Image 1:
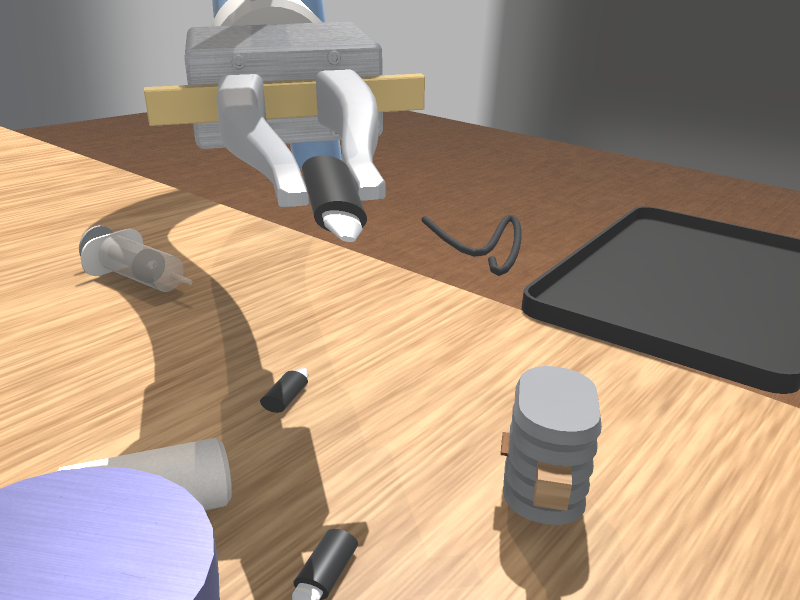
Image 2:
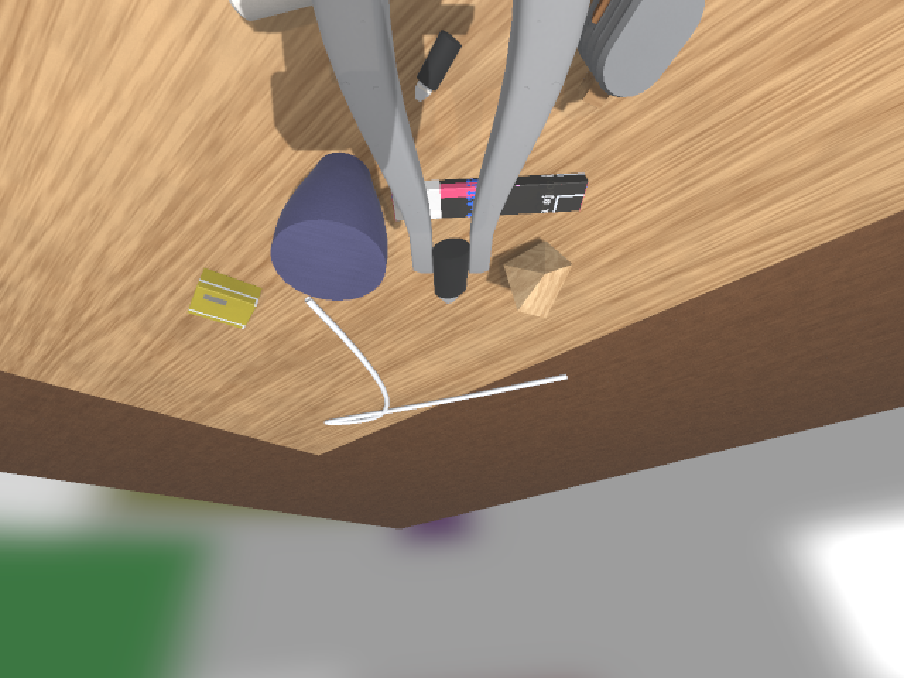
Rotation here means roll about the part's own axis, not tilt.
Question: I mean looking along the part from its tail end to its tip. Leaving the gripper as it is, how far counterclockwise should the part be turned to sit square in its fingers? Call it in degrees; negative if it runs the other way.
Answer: -16.1
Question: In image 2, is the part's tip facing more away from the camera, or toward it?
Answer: away
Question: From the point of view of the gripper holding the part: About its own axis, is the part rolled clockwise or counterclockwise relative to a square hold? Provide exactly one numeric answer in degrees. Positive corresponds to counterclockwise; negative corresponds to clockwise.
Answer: 16.1
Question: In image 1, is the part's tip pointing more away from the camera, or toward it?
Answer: toward
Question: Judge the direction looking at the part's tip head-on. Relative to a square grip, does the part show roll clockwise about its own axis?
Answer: yes
